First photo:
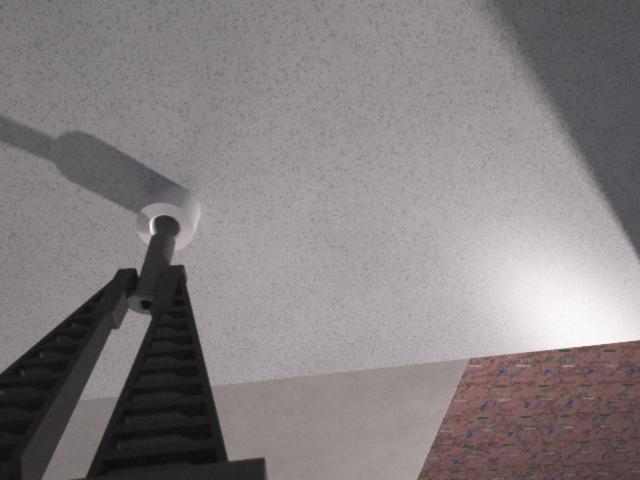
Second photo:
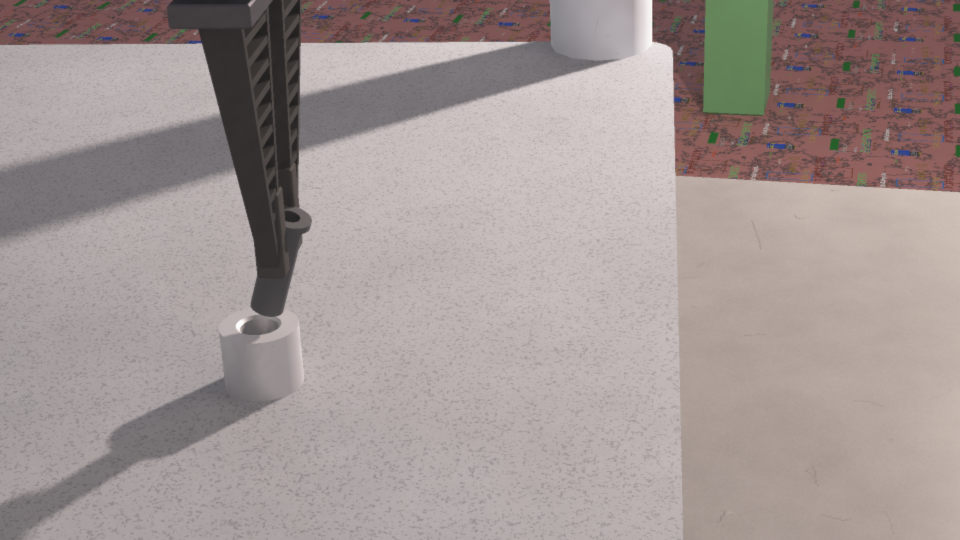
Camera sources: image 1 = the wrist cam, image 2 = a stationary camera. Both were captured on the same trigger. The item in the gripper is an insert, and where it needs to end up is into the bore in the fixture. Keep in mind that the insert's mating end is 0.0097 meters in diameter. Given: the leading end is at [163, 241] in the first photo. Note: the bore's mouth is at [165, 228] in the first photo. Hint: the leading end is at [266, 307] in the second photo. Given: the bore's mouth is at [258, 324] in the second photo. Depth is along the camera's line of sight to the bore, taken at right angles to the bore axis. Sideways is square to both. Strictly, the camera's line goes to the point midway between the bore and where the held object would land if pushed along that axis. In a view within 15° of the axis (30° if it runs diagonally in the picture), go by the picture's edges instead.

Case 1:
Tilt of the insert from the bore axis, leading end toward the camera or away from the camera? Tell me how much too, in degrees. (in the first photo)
16° toward

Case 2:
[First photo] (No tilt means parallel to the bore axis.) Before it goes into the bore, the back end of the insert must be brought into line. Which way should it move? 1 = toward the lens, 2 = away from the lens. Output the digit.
1

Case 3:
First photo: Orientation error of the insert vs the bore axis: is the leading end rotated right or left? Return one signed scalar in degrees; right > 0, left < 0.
-7

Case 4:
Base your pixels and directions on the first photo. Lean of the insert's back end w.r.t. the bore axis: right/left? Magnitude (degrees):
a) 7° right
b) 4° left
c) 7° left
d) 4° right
a

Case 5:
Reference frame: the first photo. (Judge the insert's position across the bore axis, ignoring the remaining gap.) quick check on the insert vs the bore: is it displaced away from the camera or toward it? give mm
away from the camera, 3 mm

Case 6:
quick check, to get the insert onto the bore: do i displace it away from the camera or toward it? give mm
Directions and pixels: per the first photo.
toward the camera, 3 mm
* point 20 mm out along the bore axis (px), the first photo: [152, 253]
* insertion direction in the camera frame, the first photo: [-0.11, -0.50, 0.86]
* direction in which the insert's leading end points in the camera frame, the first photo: [-0.07, -0.74, 0.67]
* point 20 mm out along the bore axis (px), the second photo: [252, 262]
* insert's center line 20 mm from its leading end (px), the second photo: [281, 248]
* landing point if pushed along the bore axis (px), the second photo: [268, 325]
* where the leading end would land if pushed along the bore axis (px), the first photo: [166, 234]
